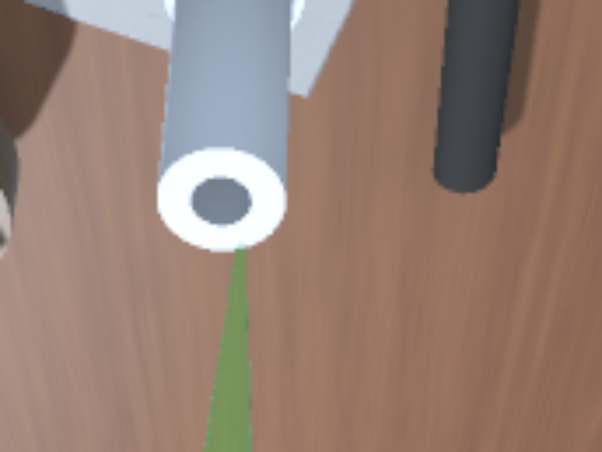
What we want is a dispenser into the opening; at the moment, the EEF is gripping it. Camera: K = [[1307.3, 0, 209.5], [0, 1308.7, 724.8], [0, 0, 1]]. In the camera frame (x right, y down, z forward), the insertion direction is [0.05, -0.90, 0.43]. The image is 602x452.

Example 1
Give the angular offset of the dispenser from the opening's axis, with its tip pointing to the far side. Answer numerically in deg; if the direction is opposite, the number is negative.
0.5

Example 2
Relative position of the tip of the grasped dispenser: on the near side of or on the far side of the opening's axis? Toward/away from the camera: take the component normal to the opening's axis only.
Near side

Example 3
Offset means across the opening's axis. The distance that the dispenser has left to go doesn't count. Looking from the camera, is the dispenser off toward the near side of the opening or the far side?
Near side
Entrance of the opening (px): x=221, y=201
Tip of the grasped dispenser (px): x=241, y=247
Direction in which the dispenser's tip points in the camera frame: [0.06, -0.90, 0.44]
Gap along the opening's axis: 11.3 mm
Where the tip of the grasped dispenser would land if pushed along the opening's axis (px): x=244, y=182
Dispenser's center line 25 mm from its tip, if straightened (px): x=233, y=406
